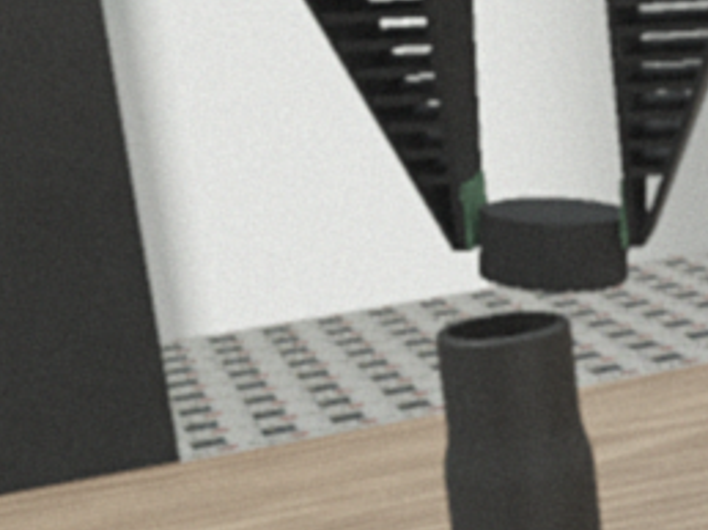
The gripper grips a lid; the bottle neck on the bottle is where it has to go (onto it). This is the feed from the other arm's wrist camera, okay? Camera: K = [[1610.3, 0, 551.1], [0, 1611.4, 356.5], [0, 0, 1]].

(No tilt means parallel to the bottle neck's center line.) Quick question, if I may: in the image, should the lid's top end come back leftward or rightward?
It should come back 8° leftward.
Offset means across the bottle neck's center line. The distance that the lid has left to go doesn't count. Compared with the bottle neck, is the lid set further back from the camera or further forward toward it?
Further back
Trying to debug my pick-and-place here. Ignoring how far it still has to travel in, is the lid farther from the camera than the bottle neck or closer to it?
Farther
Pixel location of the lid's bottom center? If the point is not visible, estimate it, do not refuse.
(552, 276)
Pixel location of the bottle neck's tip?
(502, 326)
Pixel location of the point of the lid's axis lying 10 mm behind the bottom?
(554, 230)
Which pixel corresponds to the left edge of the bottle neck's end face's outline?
(436, 333)
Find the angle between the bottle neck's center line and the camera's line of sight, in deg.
78°
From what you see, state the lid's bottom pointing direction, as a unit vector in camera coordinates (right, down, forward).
[-0.03, 0.96, 0.27]
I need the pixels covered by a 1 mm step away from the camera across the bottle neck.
1.1
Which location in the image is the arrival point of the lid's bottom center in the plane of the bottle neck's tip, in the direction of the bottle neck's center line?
(554, 287)
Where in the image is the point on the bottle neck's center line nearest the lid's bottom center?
(501, 313)
